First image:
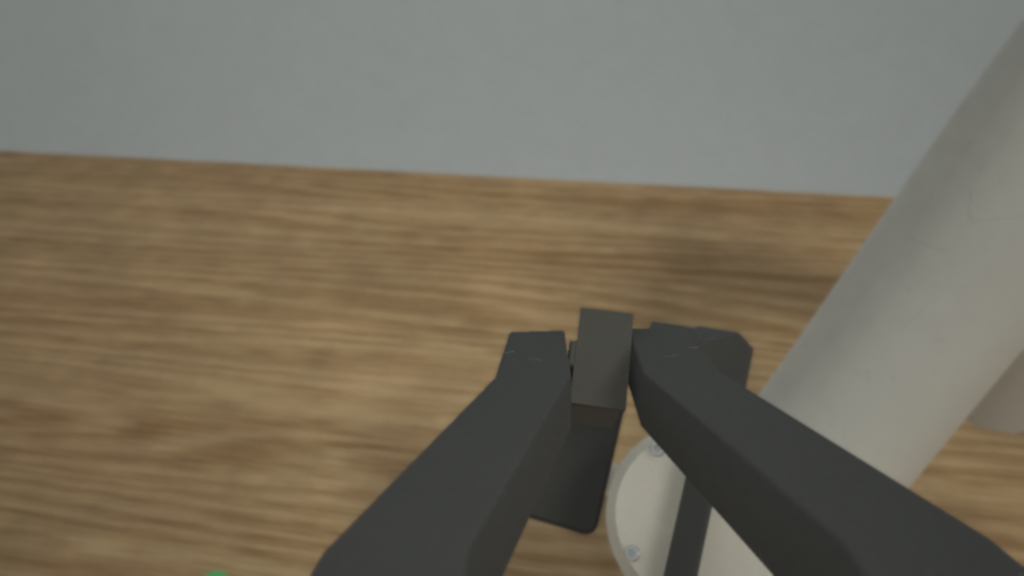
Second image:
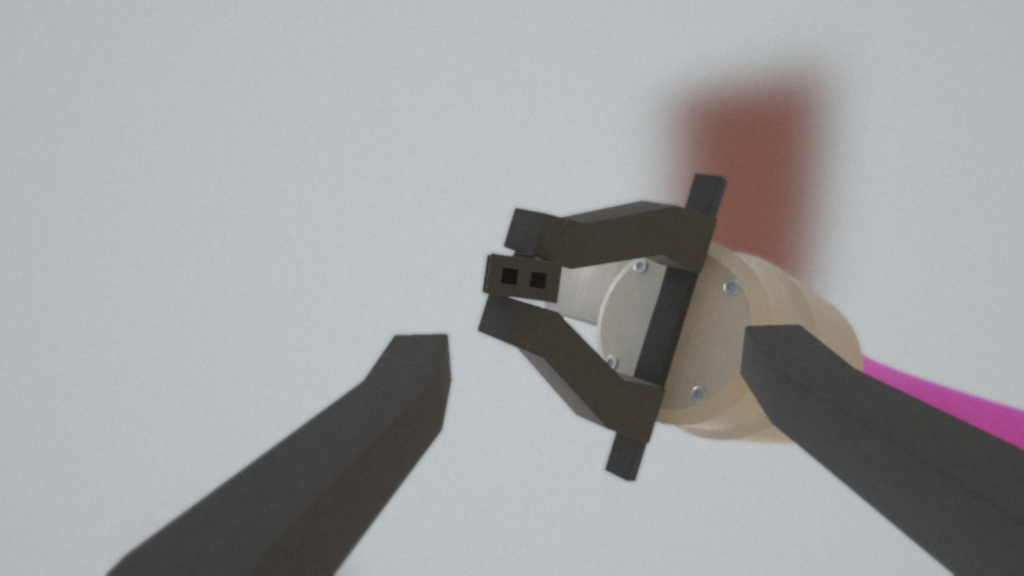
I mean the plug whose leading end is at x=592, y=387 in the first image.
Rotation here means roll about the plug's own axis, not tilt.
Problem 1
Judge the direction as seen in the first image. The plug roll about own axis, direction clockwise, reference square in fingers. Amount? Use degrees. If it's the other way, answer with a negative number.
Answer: 9.3

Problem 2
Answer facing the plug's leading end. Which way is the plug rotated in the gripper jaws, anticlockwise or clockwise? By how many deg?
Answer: 9.3° anticlockwise

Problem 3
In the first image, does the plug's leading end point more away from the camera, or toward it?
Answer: Away
